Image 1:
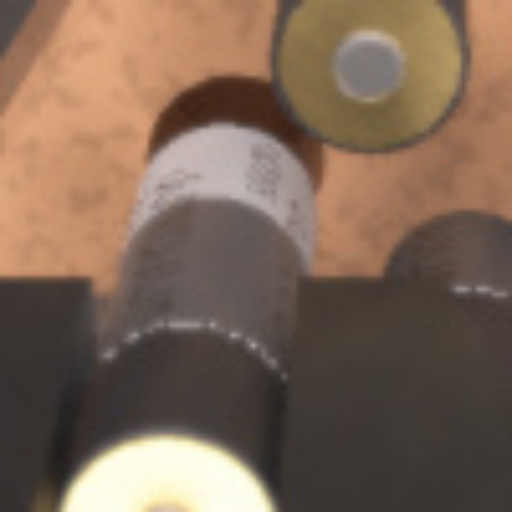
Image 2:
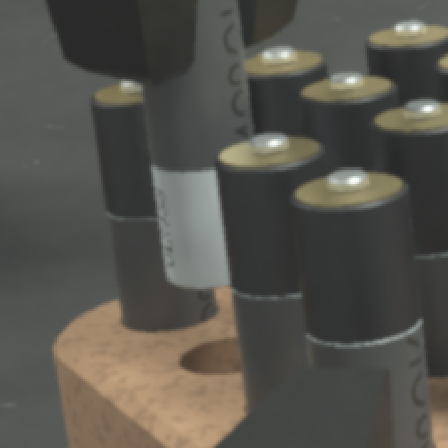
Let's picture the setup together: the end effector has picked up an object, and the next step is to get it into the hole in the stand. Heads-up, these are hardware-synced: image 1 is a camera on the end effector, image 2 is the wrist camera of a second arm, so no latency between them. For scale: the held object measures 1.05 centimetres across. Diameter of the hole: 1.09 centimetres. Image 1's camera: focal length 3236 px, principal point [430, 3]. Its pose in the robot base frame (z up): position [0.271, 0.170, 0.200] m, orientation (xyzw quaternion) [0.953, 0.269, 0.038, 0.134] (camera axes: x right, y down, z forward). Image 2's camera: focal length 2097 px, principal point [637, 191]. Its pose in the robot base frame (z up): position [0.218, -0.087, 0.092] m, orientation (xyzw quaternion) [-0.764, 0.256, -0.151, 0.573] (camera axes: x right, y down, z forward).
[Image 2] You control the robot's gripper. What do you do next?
It's lined up and straight, so guide it straight in.
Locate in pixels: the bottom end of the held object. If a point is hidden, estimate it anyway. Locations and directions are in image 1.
[226, 209]
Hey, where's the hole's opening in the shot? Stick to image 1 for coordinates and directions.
[236, 160]
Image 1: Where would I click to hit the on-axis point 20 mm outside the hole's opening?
[215, 277]
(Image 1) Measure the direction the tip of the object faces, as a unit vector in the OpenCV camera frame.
[0.00, -0.28, 0.96]
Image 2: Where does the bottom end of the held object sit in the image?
[219, 273]
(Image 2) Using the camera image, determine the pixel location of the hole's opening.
[231, 355]
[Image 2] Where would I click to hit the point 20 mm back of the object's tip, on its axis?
[195, 87]
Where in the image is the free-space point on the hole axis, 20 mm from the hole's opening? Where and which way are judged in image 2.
[207, 174]
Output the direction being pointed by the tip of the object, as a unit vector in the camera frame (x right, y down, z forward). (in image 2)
[0.06, 0.95, 0.30]
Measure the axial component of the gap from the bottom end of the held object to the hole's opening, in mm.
9 mm
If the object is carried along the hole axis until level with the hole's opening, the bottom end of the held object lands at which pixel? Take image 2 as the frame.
[230, 355]
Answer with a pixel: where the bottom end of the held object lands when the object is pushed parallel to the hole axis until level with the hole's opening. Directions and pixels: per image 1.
[235, 158]
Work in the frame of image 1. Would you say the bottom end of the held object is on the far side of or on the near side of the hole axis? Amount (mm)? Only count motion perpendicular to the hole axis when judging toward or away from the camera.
0 mm
